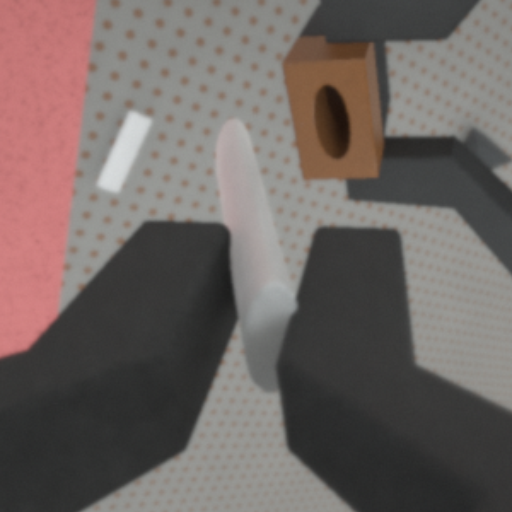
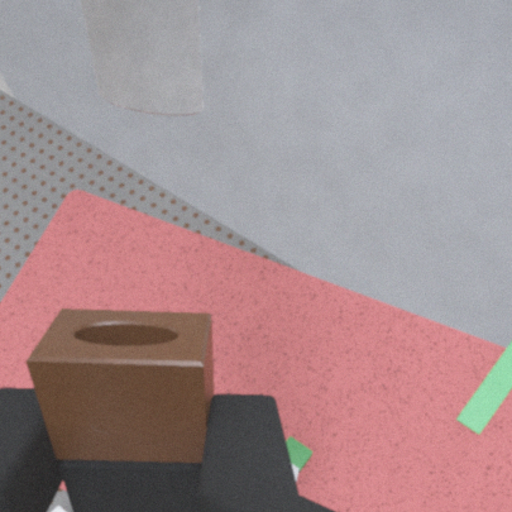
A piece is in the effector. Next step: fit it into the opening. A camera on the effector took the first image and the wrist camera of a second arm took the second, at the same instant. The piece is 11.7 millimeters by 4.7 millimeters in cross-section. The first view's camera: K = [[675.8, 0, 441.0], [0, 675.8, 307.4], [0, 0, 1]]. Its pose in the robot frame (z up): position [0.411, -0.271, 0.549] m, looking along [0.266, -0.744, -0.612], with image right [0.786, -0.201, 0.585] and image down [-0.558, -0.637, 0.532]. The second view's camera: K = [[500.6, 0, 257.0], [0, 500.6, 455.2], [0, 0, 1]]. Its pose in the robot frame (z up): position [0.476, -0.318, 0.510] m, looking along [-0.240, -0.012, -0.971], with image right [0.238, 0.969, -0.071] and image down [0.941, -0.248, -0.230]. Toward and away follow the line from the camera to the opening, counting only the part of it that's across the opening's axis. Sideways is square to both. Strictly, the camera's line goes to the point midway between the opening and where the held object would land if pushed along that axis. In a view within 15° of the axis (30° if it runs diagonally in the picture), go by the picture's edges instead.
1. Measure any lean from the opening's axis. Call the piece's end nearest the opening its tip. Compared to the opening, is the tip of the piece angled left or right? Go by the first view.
Left.
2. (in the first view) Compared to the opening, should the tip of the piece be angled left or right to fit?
Right.
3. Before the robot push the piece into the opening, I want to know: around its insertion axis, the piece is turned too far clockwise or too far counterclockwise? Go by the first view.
Too far clockwise
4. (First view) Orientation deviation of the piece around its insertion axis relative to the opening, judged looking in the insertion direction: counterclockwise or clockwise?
clockwise
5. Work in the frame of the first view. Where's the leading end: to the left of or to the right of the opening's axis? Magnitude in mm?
Left, 10.4 mm
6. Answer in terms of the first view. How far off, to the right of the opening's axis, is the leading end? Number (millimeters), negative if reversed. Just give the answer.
-10.4
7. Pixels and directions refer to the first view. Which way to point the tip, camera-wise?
Toward the camera.
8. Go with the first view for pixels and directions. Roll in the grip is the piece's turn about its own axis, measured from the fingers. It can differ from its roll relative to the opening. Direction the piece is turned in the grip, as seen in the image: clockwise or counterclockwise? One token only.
clockwise
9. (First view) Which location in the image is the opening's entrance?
(332, 123)
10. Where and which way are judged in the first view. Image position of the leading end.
(233, 160)
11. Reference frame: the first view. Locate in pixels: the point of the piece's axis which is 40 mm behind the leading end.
(269, 327)
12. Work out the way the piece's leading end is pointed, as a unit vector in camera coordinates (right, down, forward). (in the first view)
[-0.32, -0.54, 0.78]
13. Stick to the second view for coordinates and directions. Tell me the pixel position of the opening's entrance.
(126, 333)
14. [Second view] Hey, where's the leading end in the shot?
(151, 102)
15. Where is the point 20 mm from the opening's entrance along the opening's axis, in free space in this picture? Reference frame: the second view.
(96, 143)
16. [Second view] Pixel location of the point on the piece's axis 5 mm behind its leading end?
(144, 46)
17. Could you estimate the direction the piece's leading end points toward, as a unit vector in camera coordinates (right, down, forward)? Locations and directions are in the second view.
[-0.04, 0.50, 0.86]
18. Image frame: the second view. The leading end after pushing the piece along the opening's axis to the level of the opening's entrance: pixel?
(168, 299)
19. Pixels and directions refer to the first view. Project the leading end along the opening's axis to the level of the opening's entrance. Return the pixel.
(267, 103)
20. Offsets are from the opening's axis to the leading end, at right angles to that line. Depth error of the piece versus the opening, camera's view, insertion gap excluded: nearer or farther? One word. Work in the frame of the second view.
farther
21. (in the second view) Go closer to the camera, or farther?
Closer.
